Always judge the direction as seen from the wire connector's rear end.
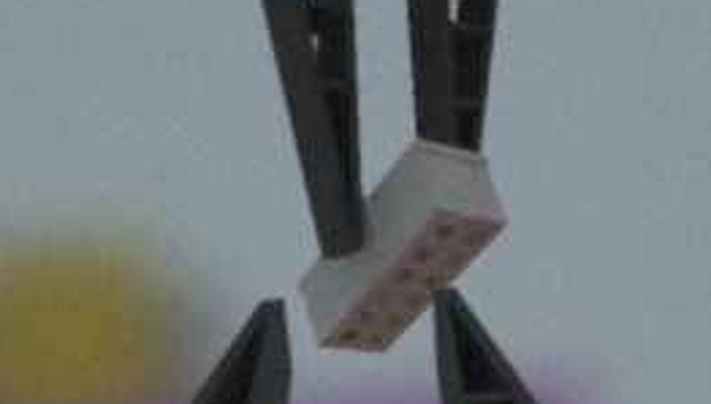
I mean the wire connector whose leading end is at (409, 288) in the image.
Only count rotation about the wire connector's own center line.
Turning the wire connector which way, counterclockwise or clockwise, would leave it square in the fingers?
Clockwise
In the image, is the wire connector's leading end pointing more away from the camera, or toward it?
Toward
